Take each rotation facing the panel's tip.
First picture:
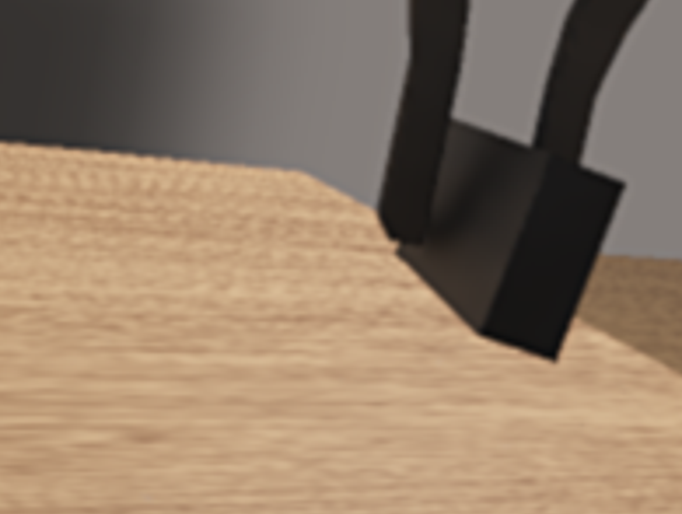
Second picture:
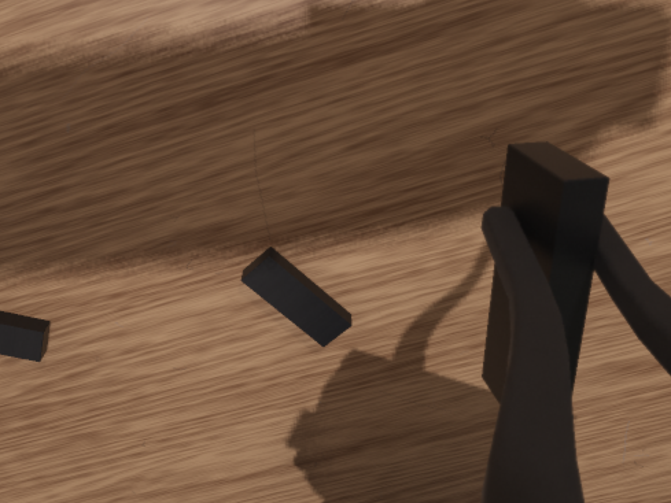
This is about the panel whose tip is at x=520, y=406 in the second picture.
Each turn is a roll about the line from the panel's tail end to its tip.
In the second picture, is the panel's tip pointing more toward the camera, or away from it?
away

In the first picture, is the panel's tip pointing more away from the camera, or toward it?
toward

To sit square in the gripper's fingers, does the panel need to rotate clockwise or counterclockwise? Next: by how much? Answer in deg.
counterclockwise, 11°
